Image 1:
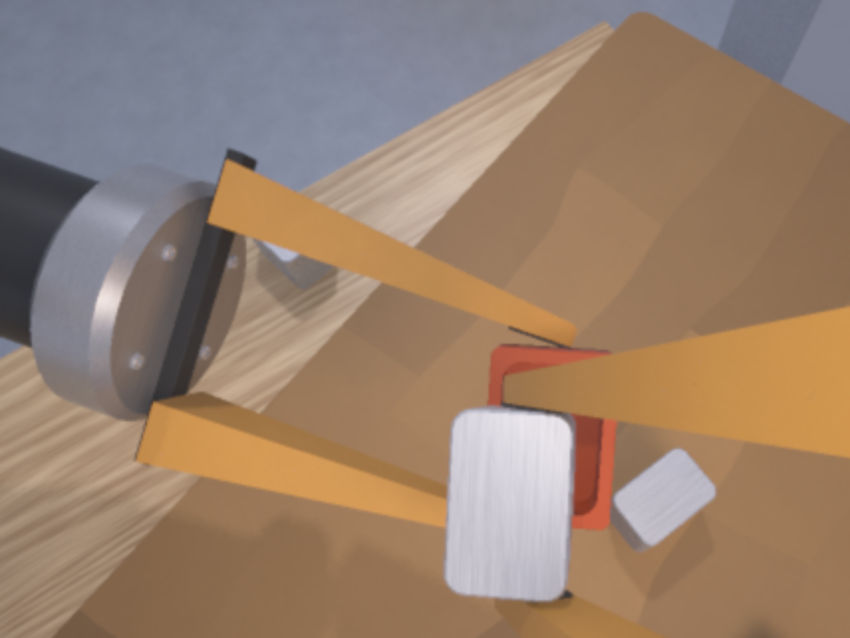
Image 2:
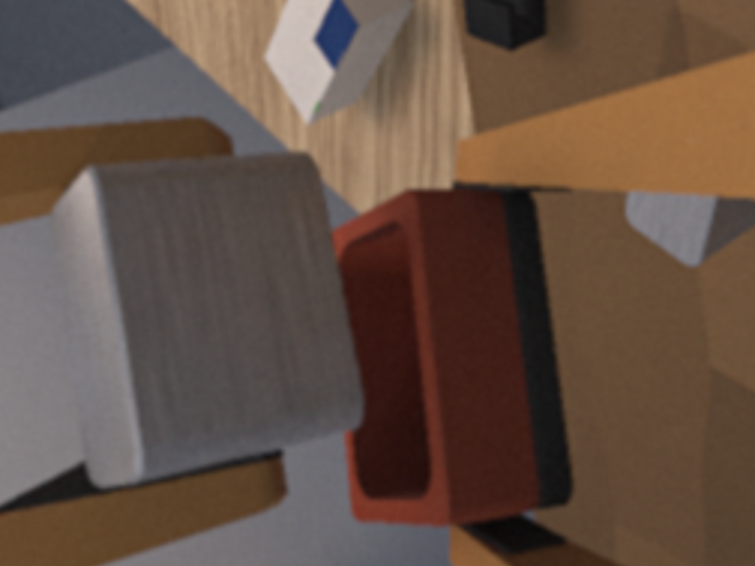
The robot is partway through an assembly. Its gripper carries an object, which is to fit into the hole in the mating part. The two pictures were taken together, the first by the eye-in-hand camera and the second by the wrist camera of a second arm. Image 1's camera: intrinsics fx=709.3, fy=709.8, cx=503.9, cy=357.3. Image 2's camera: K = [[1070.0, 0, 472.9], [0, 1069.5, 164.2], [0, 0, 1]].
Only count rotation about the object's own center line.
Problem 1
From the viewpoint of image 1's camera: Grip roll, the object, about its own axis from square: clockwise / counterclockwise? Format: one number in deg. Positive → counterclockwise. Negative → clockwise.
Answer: 0
